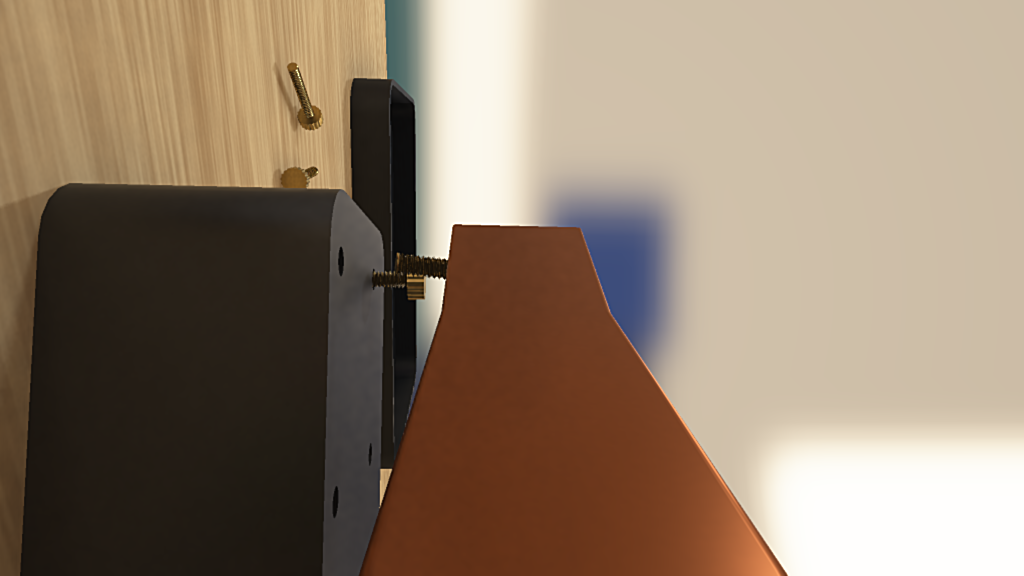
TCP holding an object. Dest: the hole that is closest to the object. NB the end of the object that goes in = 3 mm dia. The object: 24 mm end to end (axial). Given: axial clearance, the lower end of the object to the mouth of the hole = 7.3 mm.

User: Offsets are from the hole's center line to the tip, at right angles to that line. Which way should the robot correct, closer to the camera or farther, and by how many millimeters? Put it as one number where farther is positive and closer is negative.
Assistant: +1.4 mm
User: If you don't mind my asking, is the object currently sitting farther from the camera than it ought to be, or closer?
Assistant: closer
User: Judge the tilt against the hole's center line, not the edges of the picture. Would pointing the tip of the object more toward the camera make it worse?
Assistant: Yes
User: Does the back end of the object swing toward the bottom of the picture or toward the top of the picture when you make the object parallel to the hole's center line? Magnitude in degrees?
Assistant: up, 5.6°
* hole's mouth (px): (341, 261)
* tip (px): (395, 263)
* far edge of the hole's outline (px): (343, 261)
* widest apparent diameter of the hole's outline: 30 px
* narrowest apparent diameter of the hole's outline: 6 px
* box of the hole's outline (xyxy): [338, 246, 343, 276]
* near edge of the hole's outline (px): (338, 261)
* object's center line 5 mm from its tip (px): (433, 267)
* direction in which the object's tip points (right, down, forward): [-0.96, -0.10, -0.25]
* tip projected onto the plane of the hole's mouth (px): (339, 262)
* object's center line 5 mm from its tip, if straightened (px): (434, 264)
